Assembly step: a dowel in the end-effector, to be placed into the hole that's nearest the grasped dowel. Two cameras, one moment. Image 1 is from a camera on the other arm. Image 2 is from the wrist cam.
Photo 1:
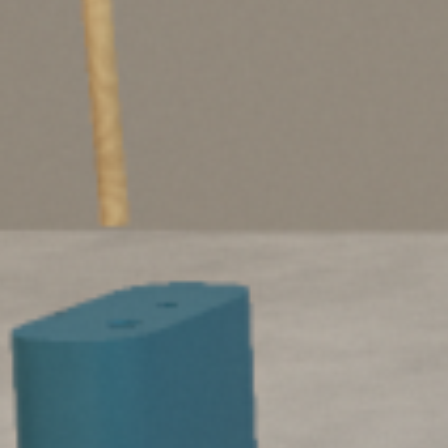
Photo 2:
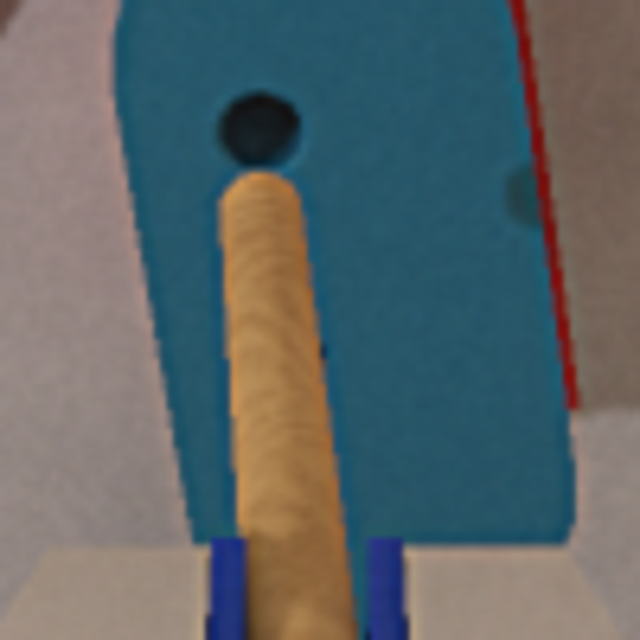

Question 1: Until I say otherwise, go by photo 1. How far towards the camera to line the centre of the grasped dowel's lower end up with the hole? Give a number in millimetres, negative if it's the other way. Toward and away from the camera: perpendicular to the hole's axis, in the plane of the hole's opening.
-0.5
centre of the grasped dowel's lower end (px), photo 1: (115, 225)
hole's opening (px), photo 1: (123, 323)
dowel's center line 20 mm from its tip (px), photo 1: (104, 100)
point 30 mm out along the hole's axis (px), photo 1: (113, 137)
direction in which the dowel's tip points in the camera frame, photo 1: [0.08, 1.00, 0.05]
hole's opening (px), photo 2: (262, 134)
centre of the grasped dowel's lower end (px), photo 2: (260, 209)
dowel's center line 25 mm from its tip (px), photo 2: (276, 374)
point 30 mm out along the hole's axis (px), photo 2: (256, 307)
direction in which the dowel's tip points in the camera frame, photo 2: [-0.05, -0.13, 0.99]
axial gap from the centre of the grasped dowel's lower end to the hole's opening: 16.0 mm
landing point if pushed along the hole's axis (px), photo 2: (263, 125)
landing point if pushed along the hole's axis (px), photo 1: (120, 324)
